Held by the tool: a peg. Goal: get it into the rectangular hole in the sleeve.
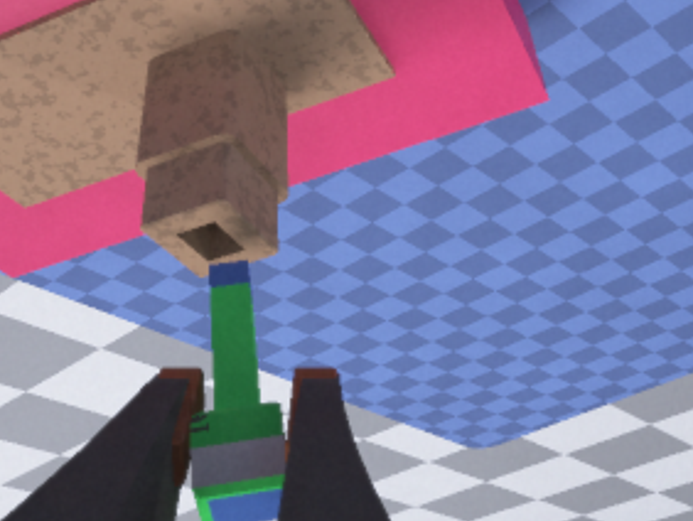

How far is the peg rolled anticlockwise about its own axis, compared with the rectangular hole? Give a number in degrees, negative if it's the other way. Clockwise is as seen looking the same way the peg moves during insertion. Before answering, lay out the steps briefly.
Across its tip, its midline runs from (211, 281) to (249, 276)
Matched to the rectangular hole, that would run from (214, 285) to (247, 271)
So it's rolled about 25° clockwise
Answer: -25
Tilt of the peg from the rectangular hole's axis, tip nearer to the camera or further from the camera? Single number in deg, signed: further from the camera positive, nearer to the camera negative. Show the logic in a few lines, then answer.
Tip at (230, 278)
30 mm back along its center line: (241, 450)
If it were straight, that would be at (225, 460)
The difference has a component of 7.7 px nearer to the camera
At about 2.53 px/mm, that's 7.7 / 2.53 = 3.0 mm
Its tail end leans asin(3.0 / 30) = 6° that way, so its tip points further from the camera
Answer: 6
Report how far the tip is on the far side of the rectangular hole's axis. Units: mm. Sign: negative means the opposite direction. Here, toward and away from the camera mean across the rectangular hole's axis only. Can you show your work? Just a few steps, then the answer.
Tip at (230, 278), rectangular hole at (211, 242)
Gap along the axis ≈ 7.4 mm
Pushed straight in, it lands at (232, 240)
Its miss has a component of 1.9 px nearer to the camera
Scale that way ≈ 3.09 px/mm
Offset = 1.9 / 3.09 = 0.6 mm
Answer: -0.6
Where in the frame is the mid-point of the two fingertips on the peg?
(249, 387)
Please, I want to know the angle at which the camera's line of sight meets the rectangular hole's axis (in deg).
58
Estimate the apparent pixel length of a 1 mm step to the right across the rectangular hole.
5.8
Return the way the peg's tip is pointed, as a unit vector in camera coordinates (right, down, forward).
[-0.16, -0.66, 0.73]
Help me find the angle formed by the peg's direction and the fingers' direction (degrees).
27
